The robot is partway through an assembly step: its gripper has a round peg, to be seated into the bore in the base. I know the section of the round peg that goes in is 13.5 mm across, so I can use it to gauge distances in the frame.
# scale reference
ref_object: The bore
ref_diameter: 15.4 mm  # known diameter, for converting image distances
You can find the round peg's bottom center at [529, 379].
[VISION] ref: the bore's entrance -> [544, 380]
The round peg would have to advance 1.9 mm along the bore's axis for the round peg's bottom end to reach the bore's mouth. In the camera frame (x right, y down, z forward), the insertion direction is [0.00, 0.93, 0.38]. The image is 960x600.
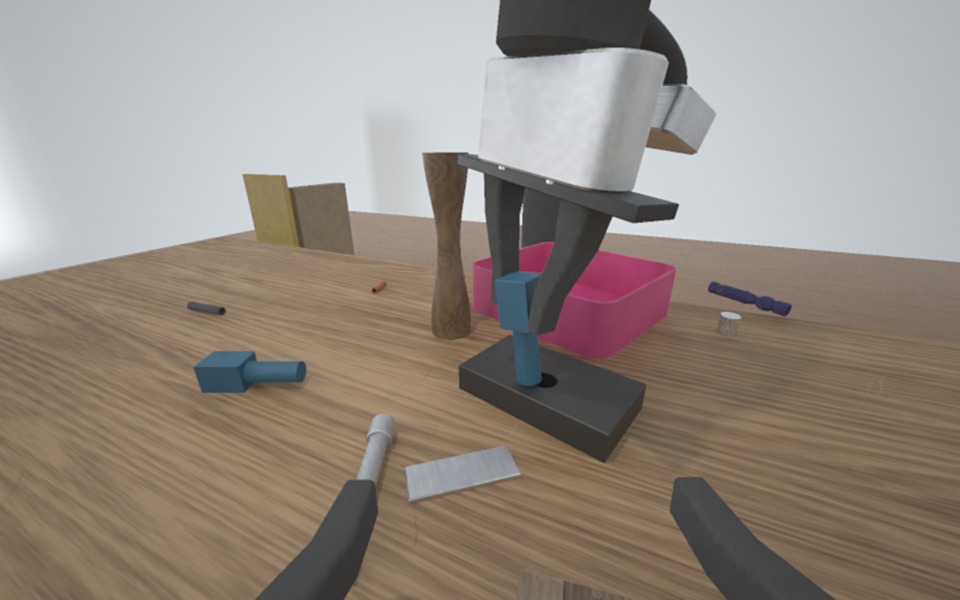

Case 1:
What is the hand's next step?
Swing the round peg's top 8° right and 4° closer to the camera, pivoting on its bottom. Shift the round peg 8.2 mm right and 3.5 mm farther from the camera. Then slide it straight in.

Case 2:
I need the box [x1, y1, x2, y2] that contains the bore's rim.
[530, 372, 557, 388]

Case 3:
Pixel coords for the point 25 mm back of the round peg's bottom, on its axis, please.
[525, 338]

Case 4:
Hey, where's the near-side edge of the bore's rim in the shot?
[543, 388]

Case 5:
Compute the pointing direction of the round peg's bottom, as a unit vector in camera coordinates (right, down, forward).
[0.12, 0.95, 0.28]

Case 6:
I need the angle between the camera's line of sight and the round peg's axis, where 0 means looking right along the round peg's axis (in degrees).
61

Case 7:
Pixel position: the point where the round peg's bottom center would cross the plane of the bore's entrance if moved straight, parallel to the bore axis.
[529, 382]
